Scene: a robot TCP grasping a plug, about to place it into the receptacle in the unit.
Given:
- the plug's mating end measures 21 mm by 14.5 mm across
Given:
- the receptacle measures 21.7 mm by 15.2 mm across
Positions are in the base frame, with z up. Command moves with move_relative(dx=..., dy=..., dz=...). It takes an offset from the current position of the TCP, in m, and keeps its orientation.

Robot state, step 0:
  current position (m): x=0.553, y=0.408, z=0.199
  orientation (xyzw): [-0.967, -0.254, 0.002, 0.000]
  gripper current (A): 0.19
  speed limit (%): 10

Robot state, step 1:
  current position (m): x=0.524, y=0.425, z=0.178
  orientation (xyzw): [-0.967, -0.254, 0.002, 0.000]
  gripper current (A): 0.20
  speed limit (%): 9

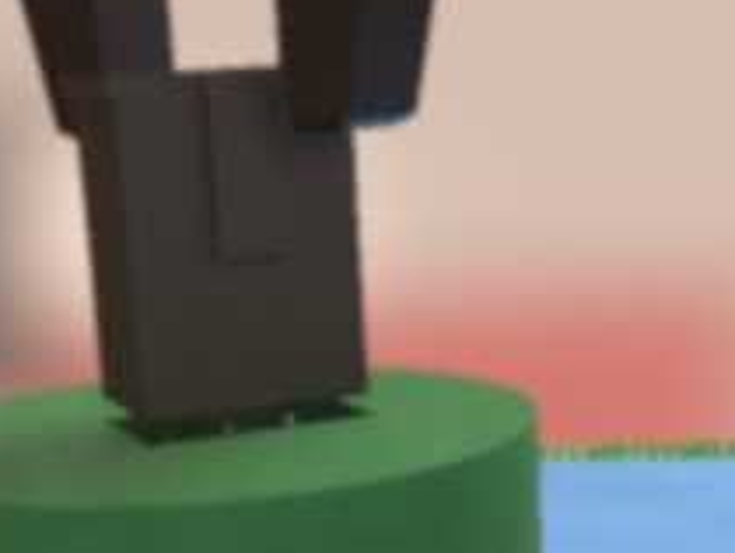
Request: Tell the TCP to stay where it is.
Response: move_relative(dx=0.000, dy=0.000, dz=0.000)
